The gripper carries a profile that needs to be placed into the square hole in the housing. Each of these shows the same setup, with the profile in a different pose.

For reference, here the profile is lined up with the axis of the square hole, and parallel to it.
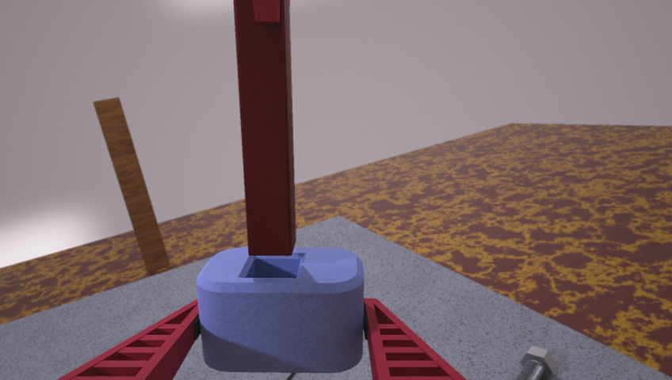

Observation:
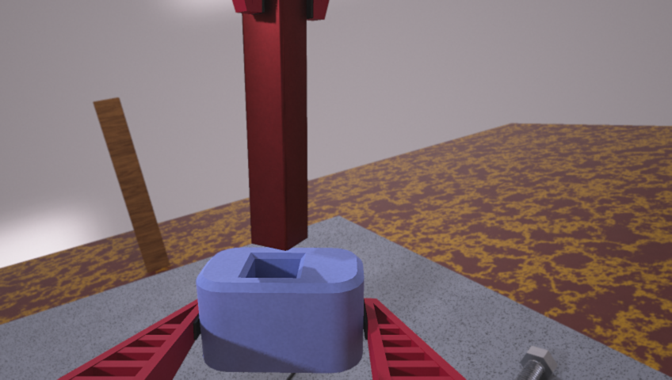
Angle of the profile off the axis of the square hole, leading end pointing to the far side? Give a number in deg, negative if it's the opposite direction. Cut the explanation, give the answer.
0
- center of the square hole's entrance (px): (273, 264)
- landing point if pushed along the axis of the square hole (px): (281, 264)

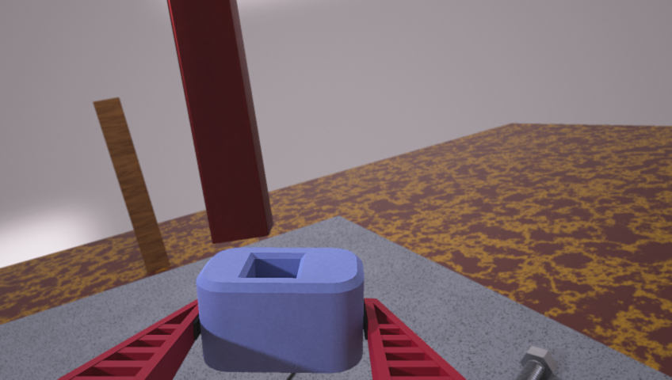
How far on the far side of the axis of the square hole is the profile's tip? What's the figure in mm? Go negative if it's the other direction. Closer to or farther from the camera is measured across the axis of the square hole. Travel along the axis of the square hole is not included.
-20
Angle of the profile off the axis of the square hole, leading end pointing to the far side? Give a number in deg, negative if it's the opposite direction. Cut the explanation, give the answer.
-8
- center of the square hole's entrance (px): (273, 264)
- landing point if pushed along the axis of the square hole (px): (249, 309)

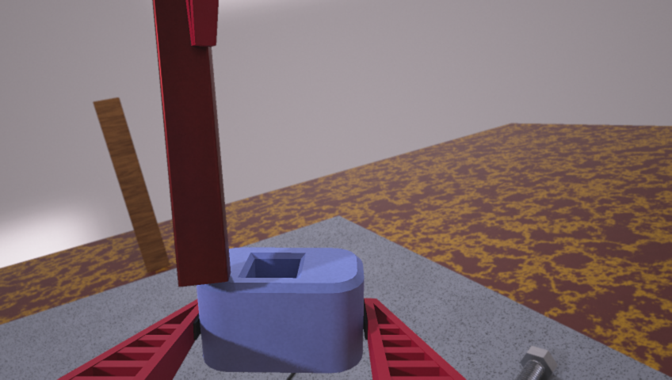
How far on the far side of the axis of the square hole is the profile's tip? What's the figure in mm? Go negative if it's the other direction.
-8
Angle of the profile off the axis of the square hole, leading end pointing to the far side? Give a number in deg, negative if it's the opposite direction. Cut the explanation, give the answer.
-14
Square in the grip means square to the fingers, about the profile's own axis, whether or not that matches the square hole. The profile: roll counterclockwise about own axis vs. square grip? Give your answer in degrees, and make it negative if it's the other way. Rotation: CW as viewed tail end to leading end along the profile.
-18
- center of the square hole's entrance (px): (273, 264)
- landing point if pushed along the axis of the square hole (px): (206, 286)

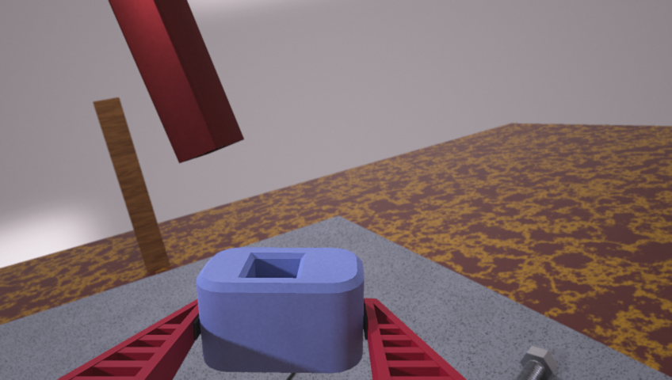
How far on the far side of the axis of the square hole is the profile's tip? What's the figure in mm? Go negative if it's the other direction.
-9
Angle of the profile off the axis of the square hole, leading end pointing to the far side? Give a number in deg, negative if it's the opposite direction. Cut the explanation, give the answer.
-11
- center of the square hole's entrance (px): (273, 264)
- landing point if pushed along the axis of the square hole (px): (223, 287)

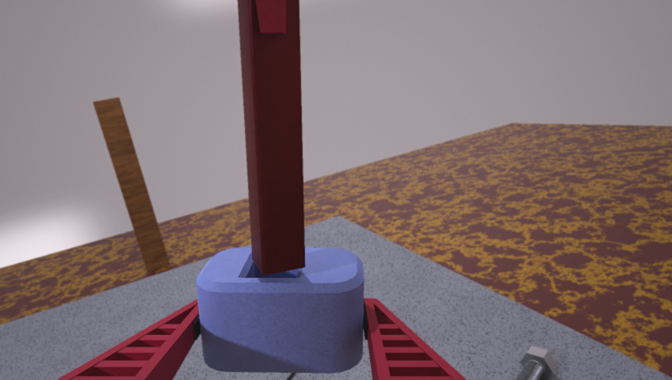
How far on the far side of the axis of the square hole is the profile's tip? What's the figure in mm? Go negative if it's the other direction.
-4
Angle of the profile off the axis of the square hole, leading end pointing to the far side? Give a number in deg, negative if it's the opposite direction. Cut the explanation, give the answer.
0
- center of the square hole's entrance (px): (273, 264)
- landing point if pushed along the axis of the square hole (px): (278, 271)

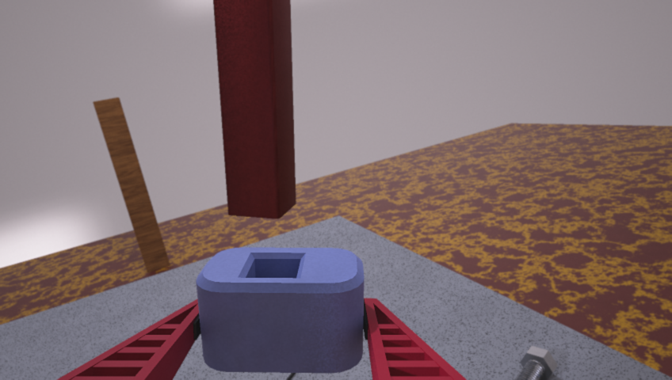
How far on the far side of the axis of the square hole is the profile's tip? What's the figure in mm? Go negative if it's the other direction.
-18
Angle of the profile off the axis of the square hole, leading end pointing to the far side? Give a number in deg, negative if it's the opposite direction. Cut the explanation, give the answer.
0
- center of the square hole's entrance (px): (273, 264)
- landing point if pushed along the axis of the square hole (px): (267, 303)
